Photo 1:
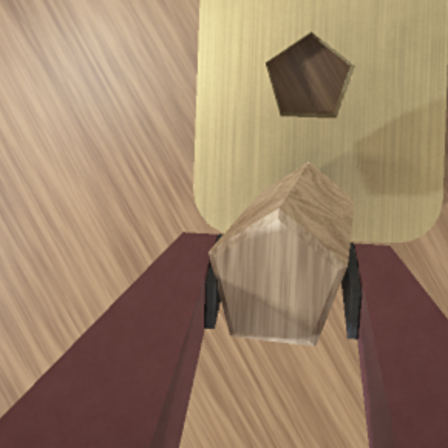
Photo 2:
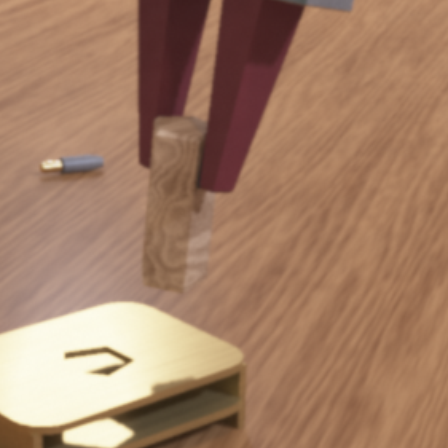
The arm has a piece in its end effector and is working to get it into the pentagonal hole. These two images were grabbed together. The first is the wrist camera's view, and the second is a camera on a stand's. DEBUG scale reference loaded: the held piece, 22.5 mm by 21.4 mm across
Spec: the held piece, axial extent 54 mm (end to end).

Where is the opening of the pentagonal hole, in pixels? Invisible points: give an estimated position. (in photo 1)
(309, 79)

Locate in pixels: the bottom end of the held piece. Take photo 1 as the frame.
(306, 210)

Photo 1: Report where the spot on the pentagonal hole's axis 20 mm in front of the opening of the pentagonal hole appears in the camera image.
(311, 80)

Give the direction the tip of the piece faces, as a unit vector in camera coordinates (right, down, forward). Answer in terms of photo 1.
[0.16, 0.01, 0.99]

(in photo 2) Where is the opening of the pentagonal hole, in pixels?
(95, 360)

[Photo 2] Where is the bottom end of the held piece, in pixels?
(170, 279)

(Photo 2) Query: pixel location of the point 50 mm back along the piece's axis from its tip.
(184, 137)

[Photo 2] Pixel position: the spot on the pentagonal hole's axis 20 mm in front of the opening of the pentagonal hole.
(95, 303)

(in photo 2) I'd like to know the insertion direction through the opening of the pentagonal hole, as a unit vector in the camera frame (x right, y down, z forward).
[-0.01, 0.95, 0.31]

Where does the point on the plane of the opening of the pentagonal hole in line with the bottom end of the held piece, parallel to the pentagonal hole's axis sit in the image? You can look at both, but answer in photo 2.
(169, 337)

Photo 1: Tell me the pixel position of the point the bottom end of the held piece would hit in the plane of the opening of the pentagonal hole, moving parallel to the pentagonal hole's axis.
(305, 193)

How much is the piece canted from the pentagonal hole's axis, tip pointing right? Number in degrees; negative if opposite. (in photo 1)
7

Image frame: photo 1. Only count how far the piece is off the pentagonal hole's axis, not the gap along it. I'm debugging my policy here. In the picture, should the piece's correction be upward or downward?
Upward

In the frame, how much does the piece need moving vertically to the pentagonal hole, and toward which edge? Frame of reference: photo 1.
30.9 mm, toward the top edge

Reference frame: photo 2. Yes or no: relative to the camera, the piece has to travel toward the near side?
Yes

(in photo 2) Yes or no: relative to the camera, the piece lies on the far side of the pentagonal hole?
Yes

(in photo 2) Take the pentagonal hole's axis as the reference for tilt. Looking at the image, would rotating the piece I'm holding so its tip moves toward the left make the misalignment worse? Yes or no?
Yes

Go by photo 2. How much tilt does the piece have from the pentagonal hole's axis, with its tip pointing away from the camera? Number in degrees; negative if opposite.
5

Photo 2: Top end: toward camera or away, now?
toward
